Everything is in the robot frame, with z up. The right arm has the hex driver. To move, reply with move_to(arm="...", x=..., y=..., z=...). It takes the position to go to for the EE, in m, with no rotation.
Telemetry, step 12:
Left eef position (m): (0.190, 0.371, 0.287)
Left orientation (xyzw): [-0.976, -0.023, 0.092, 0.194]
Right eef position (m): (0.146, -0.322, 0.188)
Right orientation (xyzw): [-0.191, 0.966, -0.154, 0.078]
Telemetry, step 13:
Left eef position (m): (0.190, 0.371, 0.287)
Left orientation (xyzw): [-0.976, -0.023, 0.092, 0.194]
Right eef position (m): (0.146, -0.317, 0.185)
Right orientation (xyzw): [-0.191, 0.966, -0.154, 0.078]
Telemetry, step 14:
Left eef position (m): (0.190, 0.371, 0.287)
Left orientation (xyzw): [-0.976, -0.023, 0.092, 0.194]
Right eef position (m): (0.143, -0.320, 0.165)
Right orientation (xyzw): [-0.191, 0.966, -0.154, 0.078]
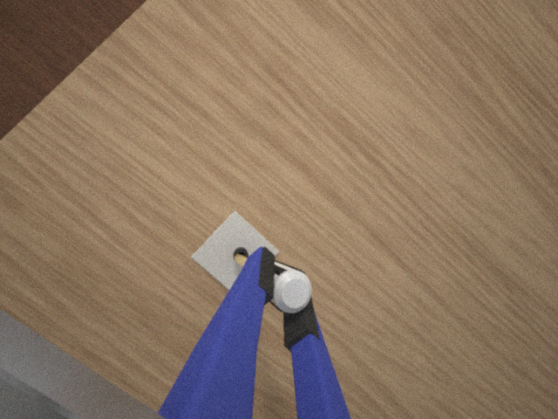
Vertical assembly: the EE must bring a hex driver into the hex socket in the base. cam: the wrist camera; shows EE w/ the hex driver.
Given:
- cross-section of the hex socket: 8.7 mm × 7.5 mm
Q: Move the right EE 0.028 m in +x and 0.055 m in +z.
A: move_to(arm="right", x=0.171, y=-0.320, z=0.220)
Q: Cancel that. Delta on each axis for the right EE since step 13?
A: (-0.003, -0.003, -0.020)
